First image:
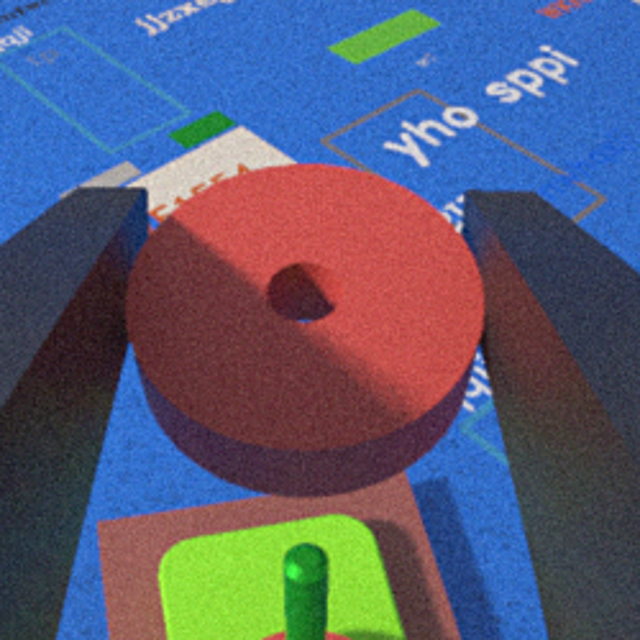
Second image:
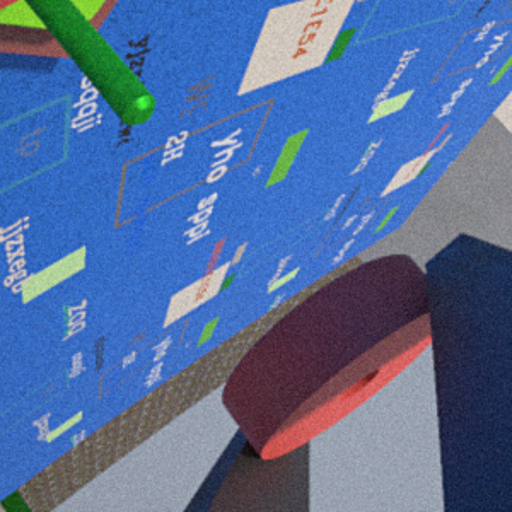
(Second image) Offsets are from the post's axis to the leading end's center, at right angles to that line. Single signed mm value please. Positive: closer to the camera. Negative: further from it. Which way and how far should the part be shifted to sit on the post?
-2.6
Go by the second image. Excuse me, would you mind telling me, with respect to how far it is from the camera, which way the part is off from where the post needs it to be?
Too near the camera
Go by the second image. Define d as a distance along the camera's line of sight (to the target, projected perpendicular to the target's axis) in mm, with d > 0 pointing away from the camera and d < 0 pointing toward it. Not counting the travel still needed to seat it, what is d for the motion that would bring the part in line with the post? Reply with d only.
2.6
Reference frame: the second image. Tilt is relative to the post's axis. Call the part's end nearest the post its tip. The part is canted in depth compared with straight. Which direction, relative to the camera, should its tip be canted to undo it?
Toward the camera
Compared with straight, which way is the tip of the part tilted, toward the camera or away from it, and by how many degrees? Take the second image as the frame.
Away from the camera, 7°
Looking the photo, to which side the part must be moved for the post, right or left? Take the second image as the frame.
Right
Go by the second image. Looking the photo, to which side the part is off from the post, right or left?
Left
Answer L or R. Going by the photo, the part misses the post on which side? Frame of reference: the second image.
L
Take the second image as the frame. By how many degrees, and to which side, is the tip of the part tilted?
2° to the right
